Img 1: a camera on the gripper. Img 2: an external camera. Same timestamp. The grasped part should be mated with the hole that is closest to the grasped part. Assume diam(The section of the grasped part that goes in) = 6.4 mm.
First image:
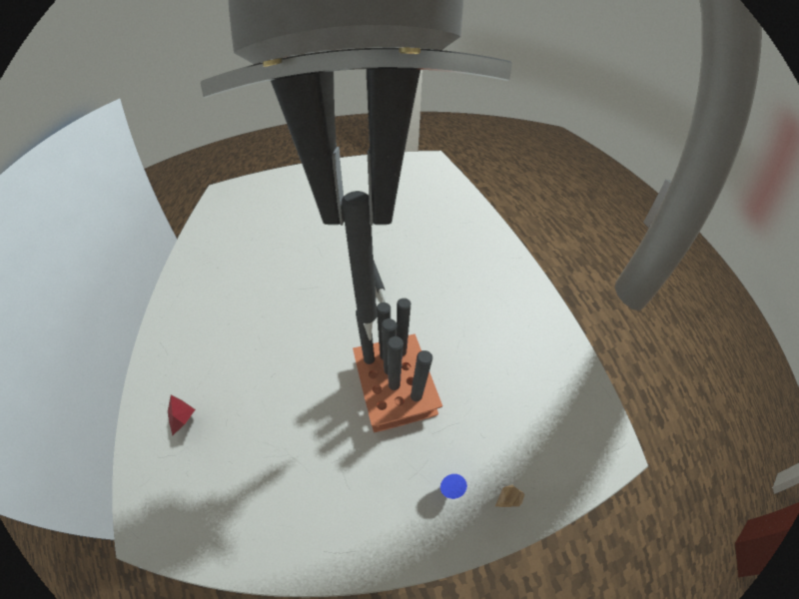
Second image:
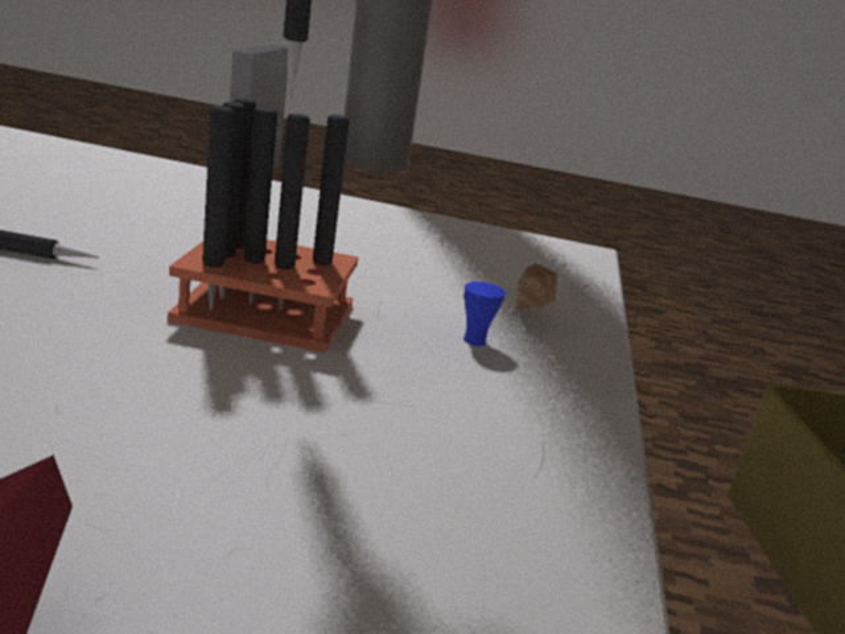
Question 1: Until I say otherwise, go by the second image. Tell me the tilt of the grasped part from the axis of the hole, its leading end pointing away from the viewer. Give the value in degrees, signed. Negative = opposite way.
0

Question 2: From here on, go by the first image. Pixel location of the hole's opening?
(377, 389)

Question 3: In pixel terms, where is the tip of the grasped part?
(370, 339)

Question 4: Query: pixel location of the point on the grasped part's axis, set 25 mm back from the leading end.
(367, 314)

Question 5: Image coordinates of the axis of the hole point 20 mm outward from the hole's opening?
(376, 380)

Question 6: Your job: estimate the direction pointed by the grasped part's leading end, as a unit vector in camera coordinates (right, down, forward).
[-0.02, 0.64, 0.77]

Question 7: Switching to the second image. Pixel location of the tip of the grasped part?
(290, 96)

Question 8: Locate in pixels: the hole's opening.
(275, 276)

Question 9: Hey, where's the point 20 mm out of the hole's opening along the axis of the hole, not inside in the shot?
(279, 235)

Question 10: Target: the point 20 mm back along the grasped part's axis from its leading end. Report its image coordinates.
(294, 47)

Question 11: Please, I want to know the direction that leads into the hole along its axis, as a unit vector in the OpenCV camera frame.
[-0.15, 0.91, 0.38]

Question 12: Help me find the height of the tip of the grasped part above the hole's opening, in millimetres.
82

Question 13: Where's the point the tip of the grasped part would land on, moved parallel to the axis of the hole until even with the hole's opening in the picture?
(274, 276)

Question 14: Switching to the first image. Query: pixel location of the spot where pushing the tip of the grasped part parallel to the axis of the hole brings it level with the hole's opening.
(376, 389)
